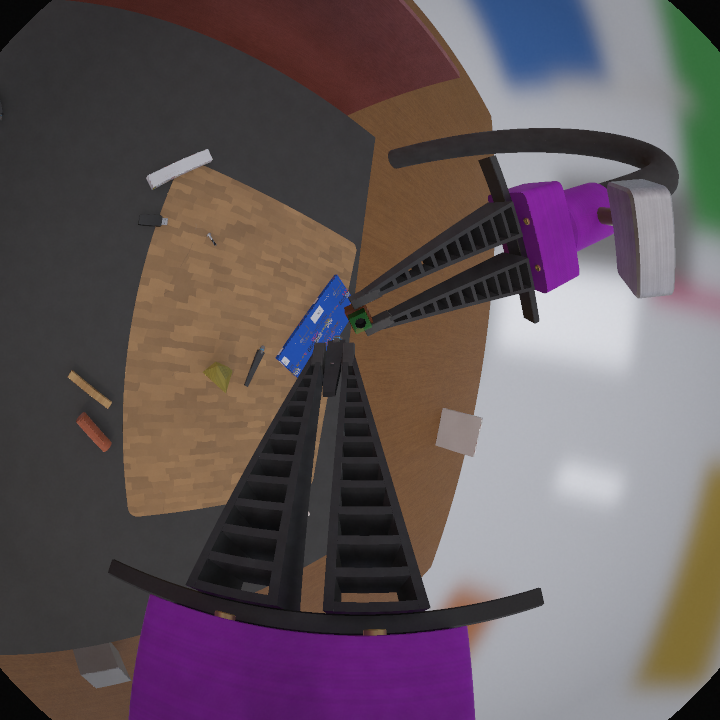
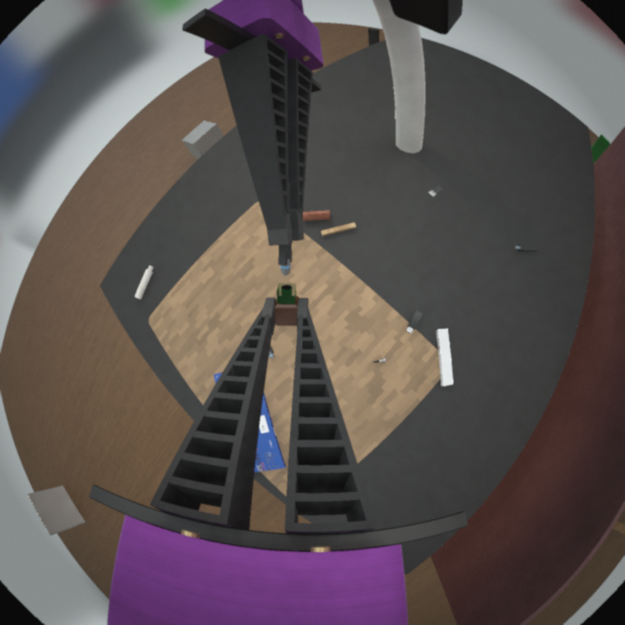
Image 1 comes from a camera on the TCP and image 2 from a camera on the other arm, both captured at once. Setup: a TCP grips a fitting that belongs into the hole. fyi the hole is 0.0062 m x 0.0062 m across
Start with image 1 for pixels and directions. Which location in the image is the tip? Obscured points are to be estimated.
(338, 338)

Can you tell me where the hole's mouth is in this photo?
(360, 323)

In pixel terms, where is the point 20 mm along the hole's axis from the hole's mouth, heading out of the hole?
(363, 336)

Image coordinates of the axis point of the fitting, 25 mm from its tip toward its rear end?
(334, 358)

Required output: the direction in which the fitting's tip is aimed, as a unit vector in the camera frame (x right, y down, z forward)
[0.00, -0.48, 0.88]

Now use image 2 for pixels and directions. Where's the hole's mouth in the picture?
(286, 287)

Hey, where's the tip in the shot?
(285, 274)

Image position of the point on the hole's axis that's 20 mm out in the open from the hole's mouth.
(285, 255)

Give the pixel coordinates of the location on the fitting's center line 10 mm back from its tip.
(285, 259)

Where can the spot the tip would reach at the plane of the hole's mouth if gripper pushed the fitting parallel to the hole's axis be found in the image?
(285, 276)

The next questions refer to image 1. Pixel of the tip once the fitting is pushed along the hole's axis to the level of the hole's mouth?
(337, 337)

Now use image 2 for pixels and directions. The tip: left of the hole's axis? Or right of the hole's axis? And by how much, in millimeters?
1 mm left

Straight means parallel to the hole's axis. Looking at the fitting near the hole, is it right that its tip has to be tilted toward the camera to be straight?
No

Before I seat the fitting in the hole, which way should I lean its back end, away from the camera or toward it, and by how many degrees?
Toward the camera, by 5 degrees.

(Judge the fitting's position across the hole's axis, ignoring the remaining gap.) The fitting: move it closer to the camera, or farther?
Closer
